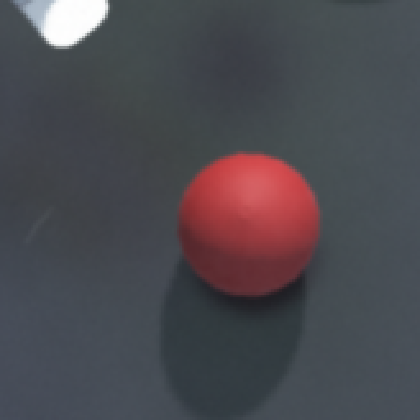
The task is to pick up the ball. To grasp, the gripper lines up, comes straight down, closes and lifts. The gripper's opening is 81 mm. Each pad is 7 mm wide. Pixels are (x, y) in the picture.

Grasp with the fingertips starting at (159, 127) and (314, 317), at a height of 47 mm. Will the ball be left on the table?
Yes
